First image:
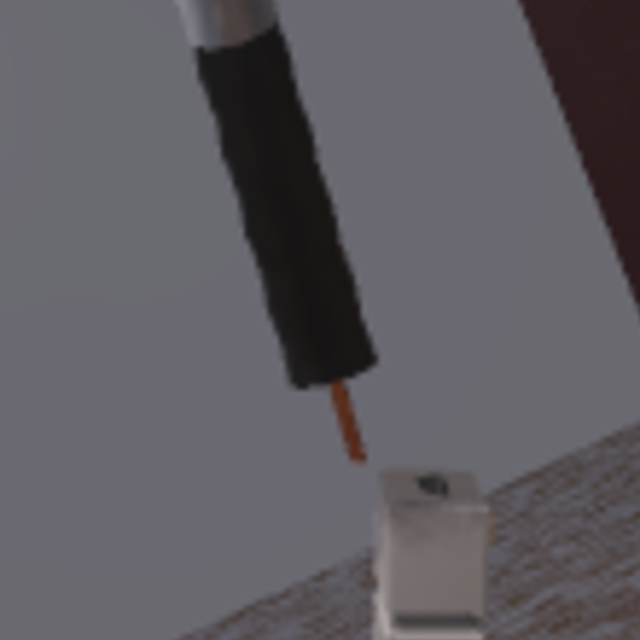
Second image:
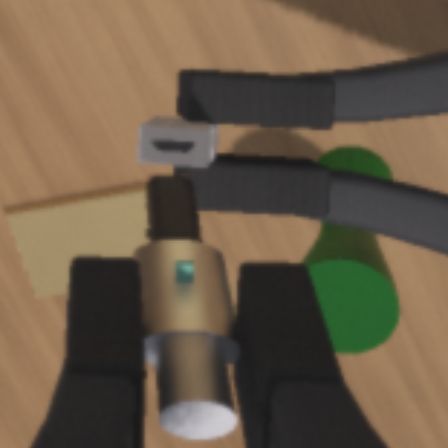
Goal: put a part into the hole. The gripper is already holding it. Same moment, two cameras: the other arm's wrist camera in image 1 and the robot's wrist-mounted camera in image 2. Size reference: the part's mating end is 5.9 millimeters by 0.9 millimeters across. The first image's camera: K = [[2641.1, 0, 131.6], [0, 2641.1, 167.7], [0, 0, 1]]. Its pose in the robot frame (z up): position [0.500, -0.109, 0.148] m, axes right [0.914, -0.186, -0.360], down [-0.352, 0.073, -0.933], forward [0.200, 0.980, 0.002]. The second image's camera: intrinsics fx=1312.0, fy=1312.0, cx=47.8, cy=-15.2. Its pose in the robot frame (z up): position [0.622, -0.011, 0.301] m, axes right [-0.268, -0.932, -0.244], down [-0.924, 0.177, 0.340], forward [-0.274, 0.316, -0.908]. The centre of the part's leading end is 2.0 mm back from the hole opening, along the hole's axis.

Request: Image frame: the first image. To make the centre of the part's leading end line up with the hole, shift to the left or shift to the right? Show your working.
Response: Tip at (355, 448), hole at (432, 485)
Gap along the axis ≈ 2.0 mm
Pushed straight in, it lands at (354, 481)
Its miss has a component of 78.4 px to the left
Scale that way ≈ 17.32 px/mm
Offset = 78.4 / 17.32 = 4.5 mm
Answer: right

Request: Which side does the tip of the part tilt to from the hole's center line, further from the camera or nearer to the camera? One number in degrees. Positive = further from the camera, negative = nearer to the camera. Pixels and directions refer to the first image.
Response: 10

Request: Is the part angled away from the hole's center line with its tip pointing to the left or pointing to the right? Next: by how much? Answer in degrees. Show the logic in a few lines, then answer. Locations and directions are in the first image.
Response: Tip at (355, 448)
20 mm back along its center line: (261, 124)
If it were straight, that would be at (364, 104)
The difference has a component of 99.8 px to the left
At about 17.56 px/mm, that's 99.8 / 17.56 = 5.7 mm
Its tail end leans asin(5.7 / 20) = 17° that way, so its tip points to the right
Answer: right, 17 degrees
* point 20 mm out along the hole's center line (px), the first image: (442, 140)
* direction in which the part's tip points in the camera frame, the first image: [0.28, 0.94, 0.21]
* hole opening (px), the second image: (173, 146)
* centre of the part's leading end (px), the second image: (168, 177)
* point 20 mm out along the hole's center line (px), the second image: (160, 158)
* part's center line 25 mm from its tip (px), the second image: (177, 254)
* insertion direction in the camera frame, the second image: [0.18, 0.04, 0.98]
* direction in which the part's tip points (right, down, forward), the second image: [0.04, -0.26, 0.96]
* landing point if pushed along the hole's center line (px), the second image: (169, 176)

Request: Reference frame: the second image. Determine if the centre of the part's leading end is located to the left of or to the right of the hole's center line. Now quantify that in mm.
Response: left, 0.6 mm

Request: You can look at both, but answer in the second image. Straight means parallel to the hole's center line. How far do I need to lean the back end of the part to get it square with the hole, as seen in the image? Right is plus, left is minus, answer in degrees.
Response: -8°
